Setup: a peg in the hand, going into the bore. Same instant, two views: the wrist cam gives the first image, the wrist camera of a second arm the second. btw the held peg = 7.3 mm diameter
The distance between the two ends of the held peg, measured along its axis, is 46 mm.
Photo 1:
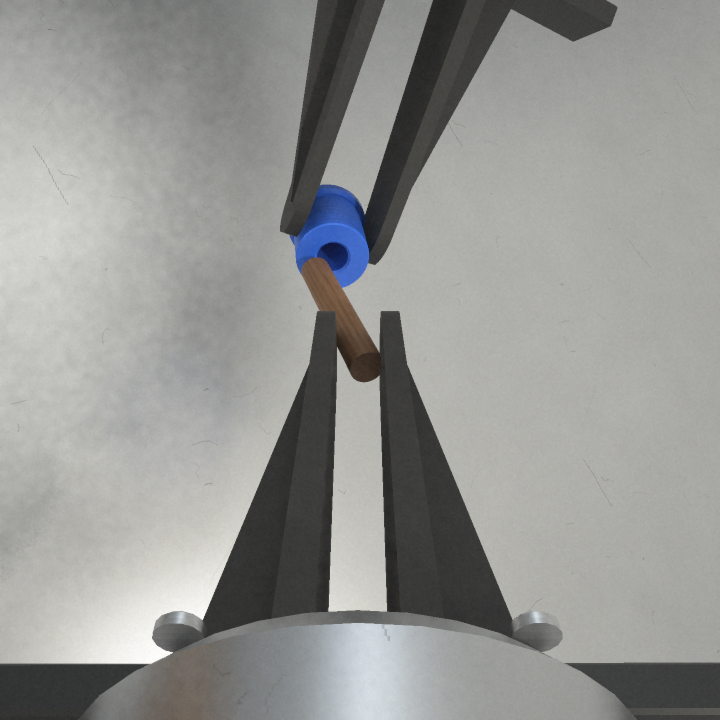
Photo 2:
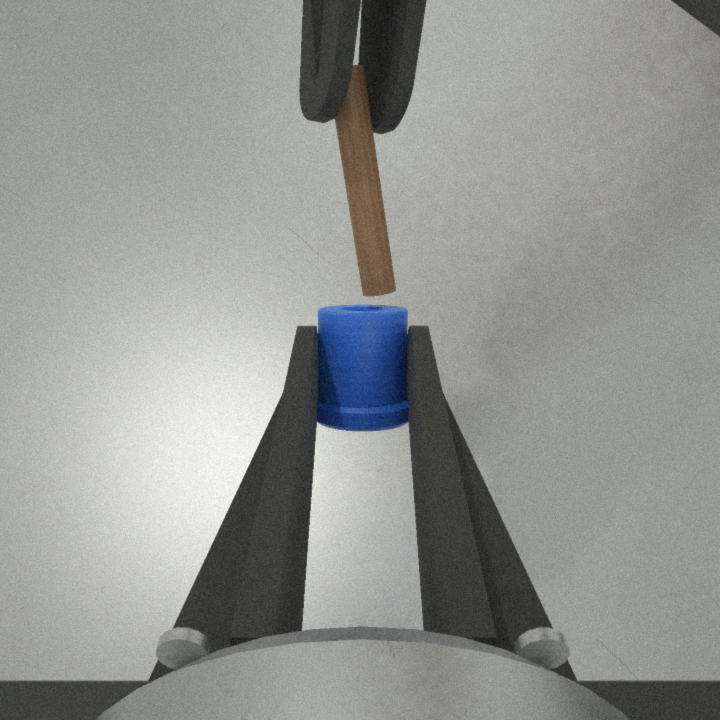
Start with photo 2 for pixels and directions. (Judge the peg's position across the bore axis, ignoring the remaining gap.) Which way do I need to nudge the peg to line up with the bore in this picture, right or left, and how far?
Left, 3.6 mm
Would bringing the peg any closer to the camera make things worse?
No
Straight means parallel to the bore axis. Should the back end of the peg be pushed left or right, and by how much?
Right, 9°
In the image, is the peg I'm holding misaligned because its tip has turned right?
Yes
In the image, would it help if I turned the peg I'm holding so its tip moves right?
No
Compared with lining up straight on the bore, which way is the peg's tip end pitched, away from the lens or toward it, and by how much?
Away from the lens, 5°
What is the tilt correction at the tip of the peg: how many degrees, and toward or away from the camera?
5° toward the camera
